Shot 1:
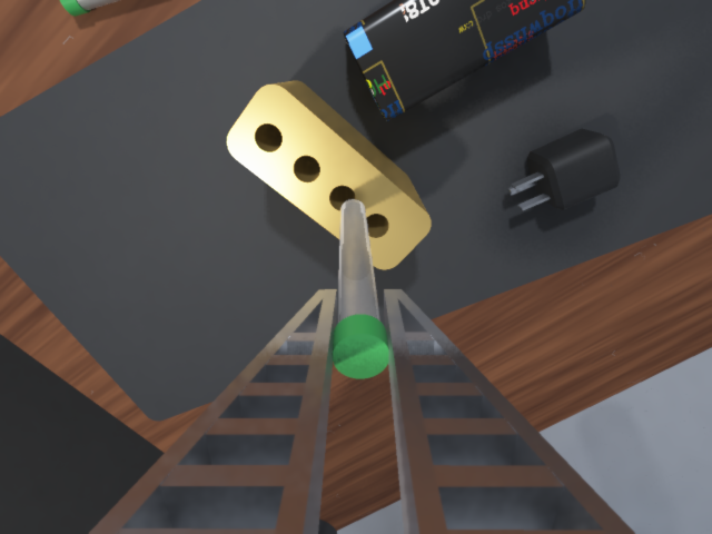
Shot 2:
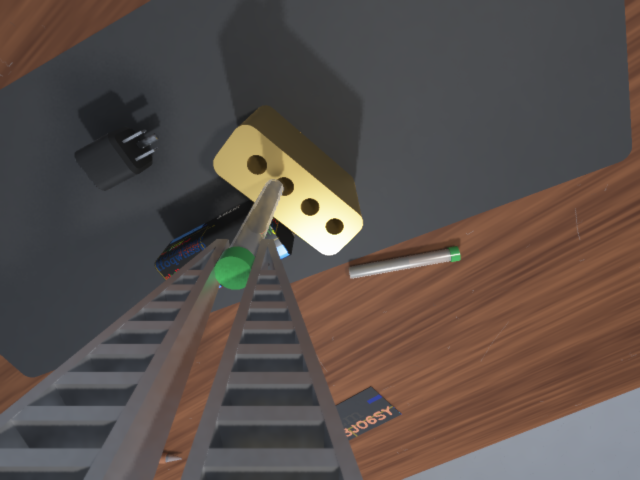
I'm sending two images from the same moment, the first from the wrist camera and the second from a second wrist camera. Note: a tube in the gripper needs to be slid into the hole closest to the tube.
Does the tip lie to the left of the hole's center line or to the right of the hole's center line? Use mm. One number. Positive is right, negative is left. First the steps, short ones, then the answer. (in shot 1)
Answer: Tip at [352, 210], hole at [342, 198]
Gap along the axis ≈ 8.5 mm
Pushed straight in, it lands at [352, 204]
Its miss has a component of 10.7 px right
Scale that way ≈ 2.44 px/mm
Offset = 10.7 / 2.44 = 4.4 mm
Final answer: 4.4

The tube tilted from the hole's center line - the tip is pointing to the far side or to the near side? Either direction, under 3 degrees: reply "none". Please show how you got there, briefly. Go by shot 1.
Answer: If it were straight, the tube would be seen about 18° from end-on
It's seen about 20° from end-on
Its back end leans 20 - 18 = 2° to the far side, so its tip points to the near side
Final answer: none

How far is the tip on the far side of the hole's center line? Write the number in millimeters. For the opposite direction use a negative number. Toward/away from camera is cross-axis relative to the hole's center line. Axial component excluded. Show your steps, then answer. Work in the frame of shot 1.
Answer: Shot 1: tip at [352, 210], hole at [342, 198]
Shot 2: tip at [274, 187], hole at [284, 186]
Let g be the gap along the axis, d the offset away from shot 1's camera, and s the offset to the right in shot 1
s ≈ 4.4 mm
In shot 1 it looks 4.3 mm out along the axis: 0.28 g + 0.96 d - 0.04 s = 4.3
In shot 2 it looks 2.0 mm out along the axis: 0.35 g - 0.9 d + 0.24 s = 2.0
Solving: g = 8.4 mm, d = 2.2 mm
Final answer: 2.2

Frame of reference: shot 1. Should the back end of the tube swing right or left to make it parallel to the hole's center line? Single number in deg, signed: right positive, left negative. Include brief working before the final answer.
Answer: Tip at [352, 210]
50 mm back along its center line: [356, 271]
If it were straight, that would be at [352, 264]
The difference has a component of 3.7 px right
At about 3.53 px/mm, that's 3.7 / 3.53 = 1.0 mm
Its back end leans asin(1.0 / 50) = 1° that way, so its tip points left
Final answer: -1

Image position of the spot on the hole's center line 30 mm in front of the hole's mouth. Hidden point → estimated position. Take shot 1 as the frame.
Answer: [340, 223]

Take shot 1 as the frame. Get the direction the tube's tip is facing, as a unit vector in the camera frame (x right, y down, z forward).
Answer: [-0.03, -0.47, 0.88]

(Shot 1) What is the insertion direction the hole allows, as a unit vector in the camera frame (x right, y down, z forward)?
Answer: [-0.01, -0.43, 0.90]

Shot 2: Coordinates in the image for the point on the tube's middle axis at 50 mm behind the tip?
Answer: [256, 225]

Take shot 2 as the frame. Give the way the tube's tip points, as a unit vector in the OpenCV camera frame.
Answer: [0.03, -0.43, 0.90]

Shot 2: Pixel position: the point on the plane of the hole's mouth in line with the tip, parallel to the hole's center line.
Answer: [276, 182]

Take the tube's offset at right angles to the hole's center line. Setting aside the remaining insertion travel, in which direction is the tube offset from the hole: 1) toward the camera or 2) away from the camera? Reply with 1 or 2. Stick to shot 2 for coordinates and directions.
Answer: 1

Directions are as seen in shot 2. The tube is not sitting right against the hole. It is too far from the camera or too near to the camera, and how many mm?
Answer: Too near to the camera, by 0.8 mm.
